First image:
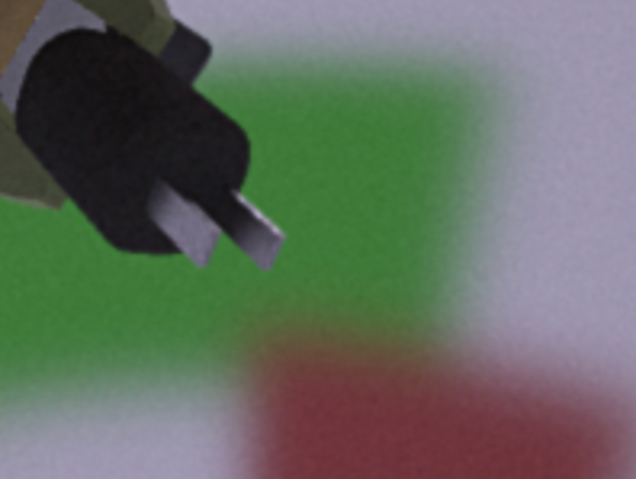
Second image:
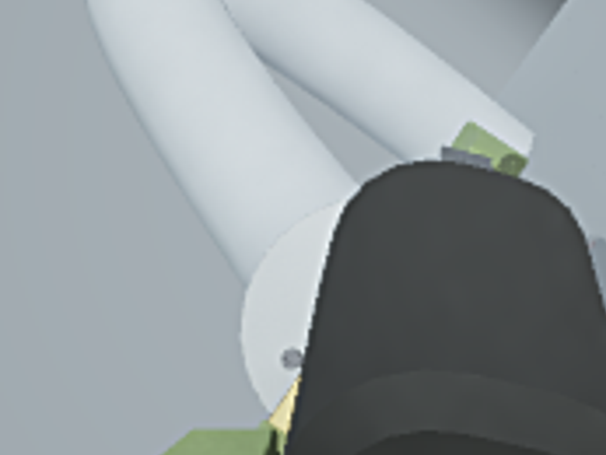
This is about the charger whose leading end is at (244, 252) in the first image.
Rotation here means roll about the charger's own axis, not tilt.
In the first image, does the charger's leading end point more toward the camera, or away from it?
Toward
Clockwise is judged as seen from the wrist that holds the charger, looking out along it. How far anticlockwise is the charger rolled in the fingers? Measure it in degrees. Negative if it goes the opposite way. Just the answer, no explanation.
-17.4
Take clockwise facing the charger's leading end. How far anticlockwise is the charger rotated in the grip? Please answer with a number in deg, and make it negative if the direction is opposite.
17.4
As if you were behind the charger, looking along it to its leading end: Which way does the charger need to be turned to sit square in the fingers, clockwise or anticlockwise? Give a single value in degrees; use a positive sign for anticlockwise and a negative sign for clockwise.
17.4
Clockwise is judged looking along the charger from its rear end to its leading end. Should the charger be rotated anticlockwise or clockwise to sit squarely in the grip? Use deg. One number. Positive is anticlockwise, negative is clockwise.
17.4
